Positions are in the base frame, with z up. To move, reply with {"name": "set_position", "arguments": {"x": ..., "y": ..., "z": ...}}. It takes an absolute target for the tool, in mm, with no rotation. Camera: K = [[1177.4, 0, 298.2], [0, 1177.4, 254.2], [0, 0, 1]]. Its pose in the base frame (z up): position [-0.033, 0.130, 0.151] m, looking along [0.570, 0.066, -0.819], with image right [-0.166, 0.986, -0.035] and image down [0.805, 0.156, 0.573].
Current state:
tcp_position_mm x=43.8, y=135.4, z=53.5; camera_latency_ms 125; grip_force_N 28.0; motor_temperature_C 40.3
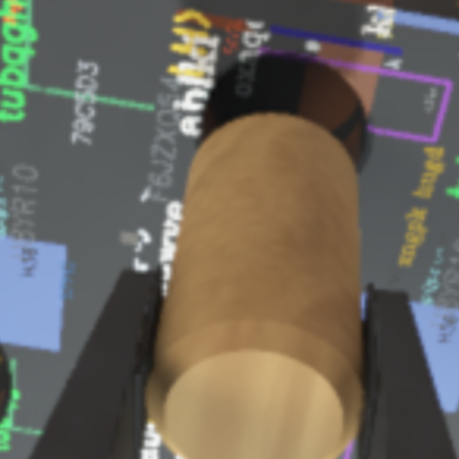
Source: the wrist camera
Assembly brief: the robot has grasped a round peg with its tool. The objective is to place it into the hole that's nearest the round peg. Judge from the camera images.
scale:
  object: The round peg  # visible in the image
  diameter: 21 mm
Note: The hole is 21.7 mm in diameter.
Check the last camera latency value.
125 ms
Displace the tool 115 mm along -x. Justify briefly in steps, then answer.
Now at x=43.8, y=135.4, z=53.5
Move by x=-115.0, y=0.0, z=0.0
x: 43.8 - 115.0 = -71.2
y: 135.4 + 0.0 = 135.4
z: 53.5 + 0.0 = 53.5
Final answer: {"name": "set_position", "arguments": {"x": -71.2, "y": 135.4, "z": 53.5}}
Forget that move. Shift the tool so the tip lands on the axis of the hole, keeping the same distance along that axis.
{"name": "set_position", "arguments": {"x": 40.5, "y": 135.8, "z": 53.5}}
